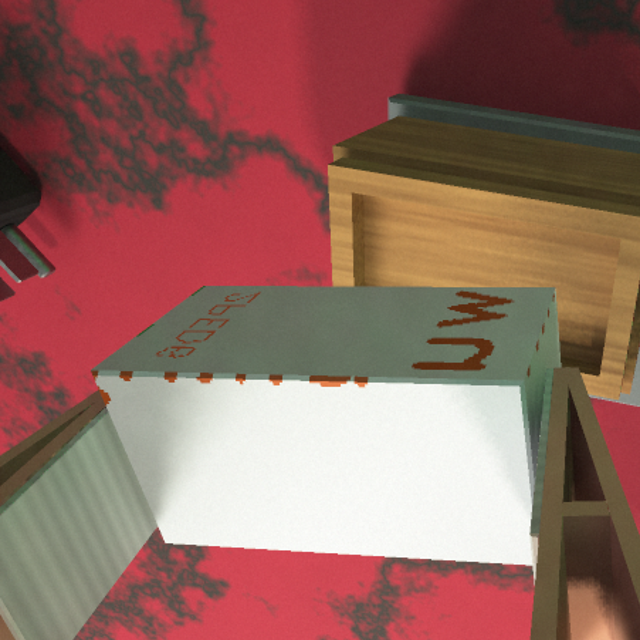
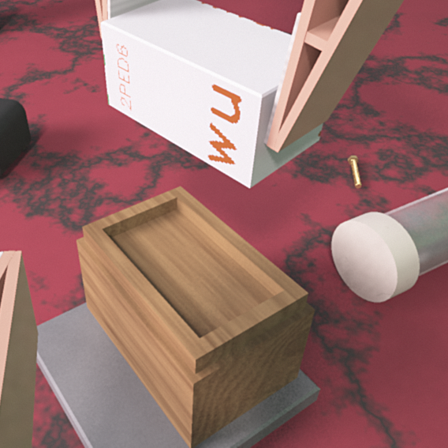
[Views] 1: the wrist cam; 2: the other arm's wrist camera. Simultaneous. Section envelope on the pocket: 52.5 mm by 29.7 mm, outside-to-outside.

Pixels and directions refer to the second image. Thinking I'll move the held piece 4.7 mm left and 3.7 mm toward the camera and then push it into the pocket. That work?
Not yet. Tilt the held piece's rear end 4° away from the camera, pivoting on its leading end. Twist it 9° clockwise, as seen from its rear end. Then make that move, and guide it straight in.
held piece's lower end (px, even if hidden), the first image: (391, 368)
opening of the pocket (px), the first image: (479, 287)
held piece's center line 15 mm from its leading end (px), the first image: (349, 432)
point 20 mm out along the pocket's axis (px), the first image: (445, 331)
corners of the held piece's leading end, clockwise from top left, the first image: (209, 287), (553, 289), (564, 445), (256, 434)
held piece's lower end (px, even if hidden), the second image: (208, 122)
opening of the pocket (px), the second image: (186, 257)
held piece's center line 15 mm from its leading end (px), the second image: (211, 67)
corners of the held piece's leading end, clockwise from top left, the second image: (111, 105), (177, 73), (316, 141), (249, 187)
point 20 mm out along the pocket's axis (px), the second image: (187, 205)
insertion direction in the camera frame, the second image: [0.02, 0.77, 0.64]
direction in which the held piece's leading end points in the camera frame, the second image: [0.02, 0.73, 0.69]
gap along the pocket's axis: 43.7 mm
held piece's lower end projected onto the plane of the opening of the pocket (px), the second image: (202, 249)
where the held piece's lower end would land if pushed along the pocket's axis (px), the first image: (480, 259)
